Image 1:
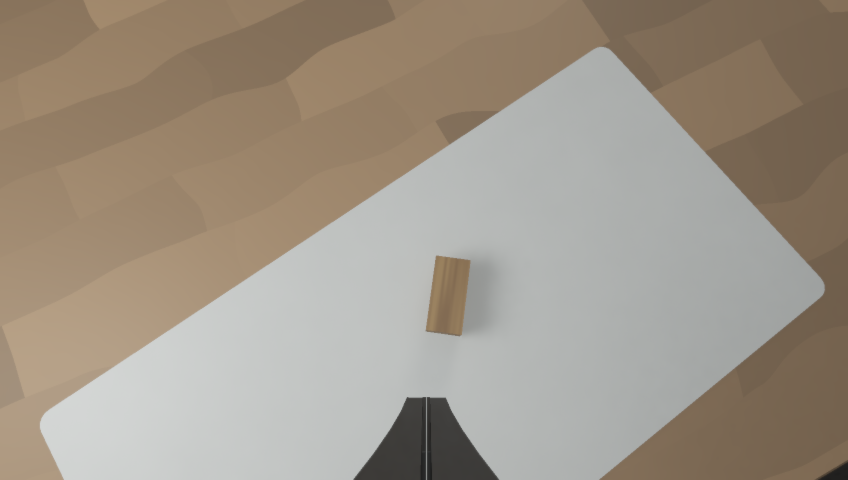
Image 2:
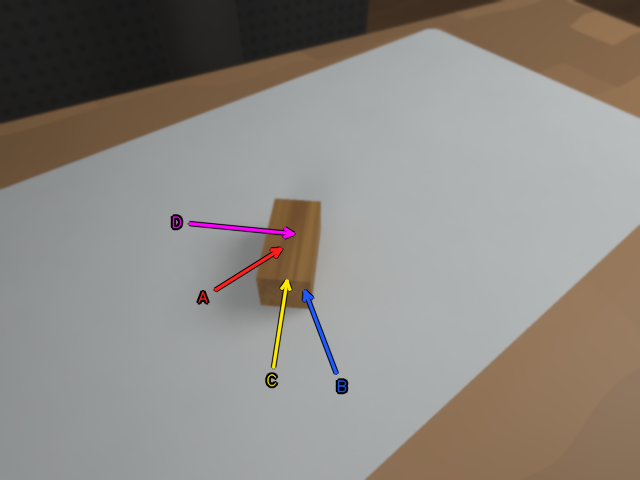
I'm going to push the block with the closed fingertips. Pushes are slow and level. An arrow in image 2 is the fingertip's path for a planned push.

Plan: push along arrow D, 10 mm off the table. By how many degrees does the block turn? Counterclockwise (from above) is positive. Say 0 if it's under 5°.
-34
